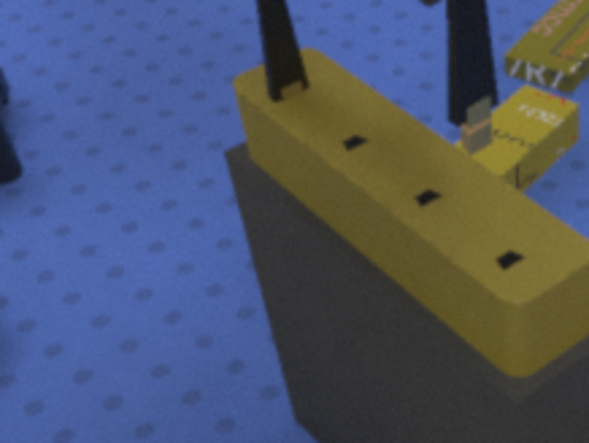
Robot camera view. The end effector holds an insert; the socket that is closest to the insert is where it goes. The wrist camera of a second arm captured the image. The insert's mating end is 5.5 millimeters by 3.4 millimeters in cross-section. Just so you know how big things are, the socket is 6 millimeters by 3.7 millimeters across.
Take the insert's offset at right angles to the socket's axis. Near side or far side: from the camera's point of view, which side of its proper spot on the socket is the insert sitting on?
Near side
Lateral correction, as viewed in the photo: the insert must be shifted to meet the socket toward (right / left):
Right
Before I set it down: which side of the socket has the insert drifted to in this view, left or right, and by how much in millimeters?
Left, 5 millimeters
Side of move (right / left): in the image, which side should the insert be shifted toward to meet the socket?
Right
